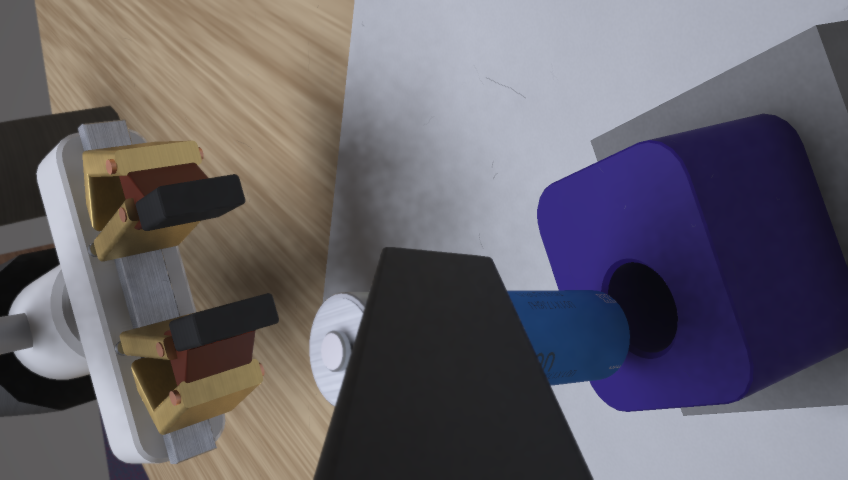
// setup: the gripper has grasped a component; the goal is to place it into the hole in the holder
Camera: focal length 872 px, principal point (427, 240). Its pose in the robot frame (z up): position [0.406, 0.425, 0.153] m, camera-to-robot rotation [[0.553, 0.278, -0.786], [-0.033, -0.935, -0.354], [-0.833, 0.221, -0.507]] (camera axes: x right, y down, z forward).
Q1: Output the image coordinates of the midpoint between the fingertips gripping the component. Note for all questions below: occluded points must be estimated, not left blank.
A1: (423, 325)
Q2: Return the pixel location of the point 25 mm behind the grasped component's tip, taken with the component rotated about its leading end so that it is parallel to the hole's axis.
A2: (467, 382)
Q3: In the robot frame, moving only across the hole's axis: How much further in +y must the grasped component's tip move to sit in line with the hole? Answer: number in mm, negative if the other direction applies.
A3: 4
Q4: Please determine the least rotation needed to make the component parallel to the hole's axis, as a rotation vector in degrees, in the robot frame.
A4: [17, -6, 0]
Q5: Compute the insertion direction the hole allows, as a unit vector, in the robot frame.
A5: [0.00, 0.00, -1.00]
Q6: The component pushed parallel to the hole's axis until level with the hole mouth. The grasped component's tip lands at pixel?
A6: (620, 324)
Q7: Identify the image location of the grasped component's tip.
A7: (593, 334)
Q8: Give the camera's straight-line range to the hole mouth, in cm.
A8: 14.3 cm
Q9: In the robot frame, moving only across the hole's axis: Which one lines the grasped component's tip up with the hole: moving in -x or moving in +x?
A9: +x
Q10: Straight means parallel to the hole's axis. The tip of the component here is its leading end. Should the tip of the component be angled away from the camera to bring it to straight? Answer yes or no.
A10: no
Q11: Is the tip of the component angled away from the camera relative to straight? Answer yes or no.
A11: yes
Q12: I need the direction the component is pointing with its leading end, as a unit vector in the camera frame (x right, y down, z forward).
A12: [0.74, 0.03, 0.67]
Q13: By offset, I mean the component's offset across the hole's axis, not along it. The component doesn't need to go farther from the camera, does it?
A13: No, it doesn't.
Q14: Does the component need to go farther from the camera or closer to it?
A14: Closer to the camera, by 5 mm.
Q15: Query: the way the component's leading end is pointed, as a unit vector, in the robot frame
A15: [-0.11, -0.29, -0.95]
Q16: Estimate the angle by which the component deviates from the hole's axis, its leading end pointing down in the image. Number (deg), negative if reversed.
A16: 10
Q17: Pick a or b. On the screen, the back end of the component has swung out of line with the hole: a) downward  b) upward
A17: b
